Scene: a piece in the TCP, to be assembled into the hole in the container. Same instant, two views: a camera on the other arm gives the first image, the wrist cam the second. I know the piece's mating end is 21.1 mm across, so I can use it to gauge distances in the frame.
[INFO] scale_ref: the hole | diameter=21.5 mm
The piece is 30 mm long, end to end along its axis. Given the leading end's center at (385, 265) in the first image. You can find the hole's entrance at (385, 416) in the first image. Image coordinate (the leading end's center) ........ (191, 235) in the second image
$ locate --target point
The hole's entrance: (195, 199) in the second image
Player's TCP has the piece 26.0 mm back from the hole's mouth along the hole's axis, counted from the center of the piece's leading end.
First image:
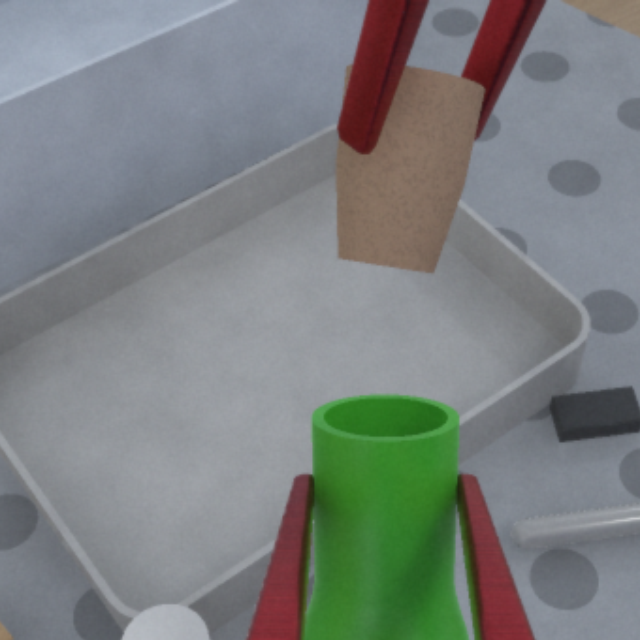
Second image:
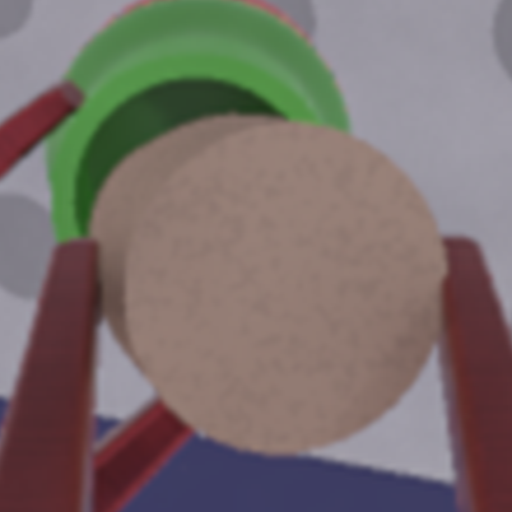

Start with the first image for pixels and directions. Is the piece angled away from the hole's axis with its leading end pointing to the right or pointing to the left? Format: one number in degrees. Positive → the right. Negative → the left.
-9
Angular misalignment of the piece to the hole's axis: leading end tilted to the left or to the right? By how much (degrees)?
9 deg left
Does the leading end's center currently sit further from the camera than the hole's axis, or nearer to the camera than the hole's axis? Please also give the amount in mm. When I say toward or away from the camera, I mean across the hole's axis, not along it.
0.1 mm nearer
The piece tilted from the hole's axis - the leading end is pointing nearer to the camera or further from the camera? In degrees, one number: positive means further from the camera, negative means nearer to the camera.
-10
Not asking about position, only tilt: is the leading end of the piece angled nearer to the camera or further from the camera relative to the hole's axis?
Nearer
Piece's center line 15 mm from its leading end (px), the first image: (400, 172)
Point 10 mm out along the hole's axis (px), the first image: (386, 360)
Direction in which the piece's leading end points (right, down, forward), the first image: [-0.16, 0.97, 0.18]
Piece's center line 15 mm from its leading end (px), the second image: (236, 260)
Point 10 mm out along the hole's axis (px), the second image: (195, 212)
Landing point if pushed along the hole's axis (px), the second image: (193, 199)
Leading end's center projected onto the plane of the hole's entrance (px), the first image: (384, 416)
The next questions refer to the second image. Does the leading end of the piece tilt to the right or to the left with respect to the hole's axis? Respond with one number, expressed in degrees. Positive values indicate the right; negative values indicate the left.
-13
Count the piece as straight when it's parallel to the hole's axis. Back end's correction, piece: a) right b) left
b
